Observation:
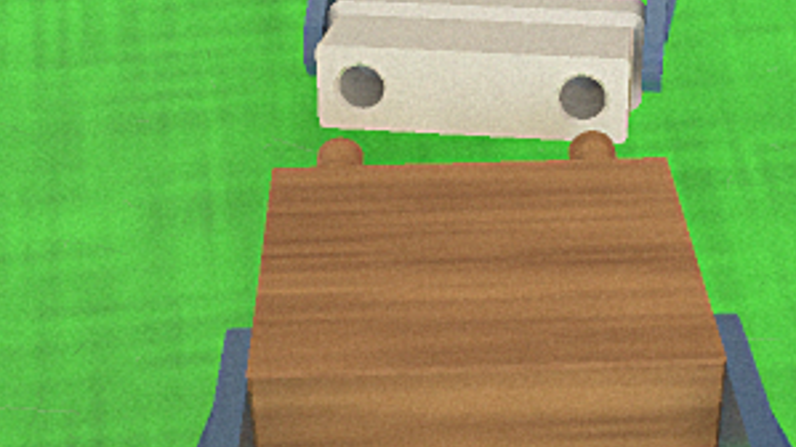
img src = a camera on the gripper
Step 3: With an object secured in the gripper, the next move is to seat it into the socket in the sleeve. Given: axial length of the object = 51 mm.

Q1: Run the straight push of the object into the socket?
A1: No. Swing the object's rear end 12° left and 2° to the near side, pivoting on its leading end. Move the object 2.0 mm left and 3.0 mm to the far side. Then slide it straight in.
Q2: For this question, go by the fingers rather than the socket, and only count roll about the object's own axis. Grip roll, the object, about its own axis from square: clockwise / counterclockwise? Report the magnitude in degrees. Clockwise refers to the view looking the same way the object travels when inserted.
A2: 0°
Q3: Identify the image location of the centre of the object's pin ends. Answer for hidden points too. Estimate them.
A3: (465, 151)
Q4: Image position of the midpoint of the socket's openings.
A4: (470, 94)
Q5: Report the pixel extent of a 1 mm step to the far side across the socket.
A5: 6.7
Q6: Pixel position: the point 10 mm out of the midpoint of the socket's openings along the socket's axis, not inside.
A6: (460, 122)
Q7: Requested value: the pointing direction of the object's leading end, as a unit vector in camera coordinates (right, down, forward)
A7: [-0.03, -0.51, 0.86]
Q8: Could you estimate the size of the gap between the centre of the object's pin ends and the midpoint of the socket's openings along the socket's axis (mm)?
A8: 24.2 mm
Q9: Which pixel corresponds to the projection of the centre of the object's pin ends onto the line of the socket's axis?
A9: (443, 166)
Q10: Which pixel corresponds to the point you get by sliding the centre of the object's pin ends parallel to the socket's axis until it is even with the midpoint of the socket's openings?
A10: (490, 80)
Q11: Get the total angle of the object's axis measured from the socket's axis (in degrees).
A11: 12°
